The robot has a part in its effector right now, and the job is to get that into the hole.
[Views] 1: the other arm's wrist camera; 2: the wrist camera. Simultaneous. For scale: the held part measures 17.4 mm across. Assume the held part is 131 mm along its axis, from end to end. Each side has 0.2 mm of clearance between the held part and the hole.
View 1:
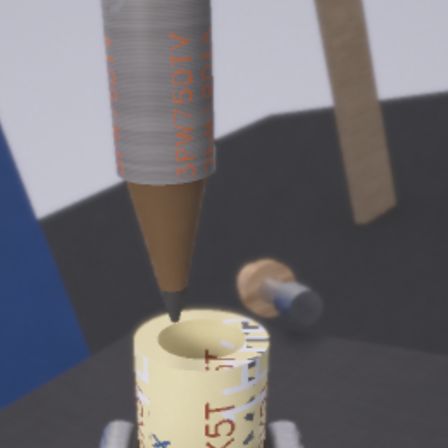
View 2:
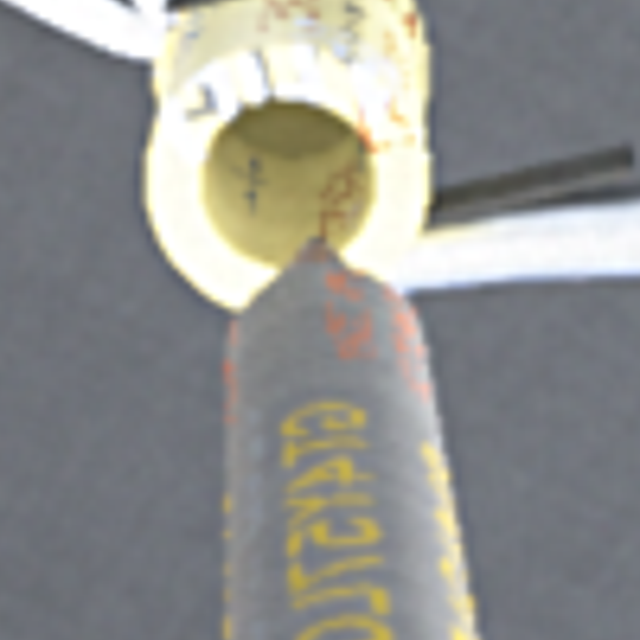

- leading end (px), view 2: (315, 243)
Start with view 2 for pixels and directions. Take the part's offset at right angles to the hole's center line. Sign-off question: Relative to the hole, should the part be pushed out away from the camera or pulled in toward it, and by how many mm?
In toward the camera, 4.6 mm
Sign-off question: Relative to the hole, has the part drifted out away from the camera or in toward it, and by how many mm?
Out away from the camera, 4.6 mm
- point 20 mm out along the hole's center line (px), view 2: (285, 245)
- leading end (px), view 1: (175, 320)
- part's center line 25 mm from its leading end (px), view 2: (323, 335)
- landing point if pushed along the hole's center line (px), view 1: (175, 341)
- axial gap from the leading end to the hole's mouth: 4.6 mm
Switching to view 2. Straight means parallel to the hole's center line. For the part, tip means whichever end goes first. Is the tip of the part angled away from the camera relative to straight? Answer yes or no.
no
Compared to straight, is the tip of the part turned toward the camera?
Yes
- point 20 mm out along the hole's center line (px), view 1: (201, 243)
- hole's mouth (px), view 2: (287, 184)
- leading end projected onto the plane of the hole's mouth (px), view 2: (315, 229)
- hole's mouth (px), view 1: (201, 338)
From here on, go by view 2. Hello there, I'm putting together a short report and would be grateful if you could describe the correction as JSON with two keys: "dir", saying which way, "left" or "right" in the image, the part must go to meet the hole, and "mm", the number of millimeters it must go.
{"dir": "left", "mm": 2.8}
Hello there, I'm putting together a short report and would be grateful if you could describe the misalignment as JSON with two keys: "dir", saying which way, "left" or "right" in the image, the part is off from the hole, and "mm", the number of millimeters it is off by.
{"dir": "right", "mm": 2.8}
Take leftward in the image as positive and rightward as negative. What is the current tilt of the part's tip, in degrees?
2°
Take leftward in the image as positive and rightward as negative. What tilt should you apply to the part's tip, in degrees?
-2°
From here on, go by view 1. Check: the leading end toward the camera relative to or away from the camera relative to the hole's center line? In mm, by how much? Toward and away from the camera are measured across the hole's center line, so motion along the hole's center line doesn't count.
toward, 1.3 mm
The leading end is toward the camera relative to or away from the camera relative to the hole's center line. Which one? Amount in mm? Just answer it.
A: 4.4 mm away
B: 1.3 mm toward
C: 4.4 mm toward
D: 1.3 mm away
B
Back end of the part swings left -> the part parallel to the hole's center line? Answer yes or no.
no
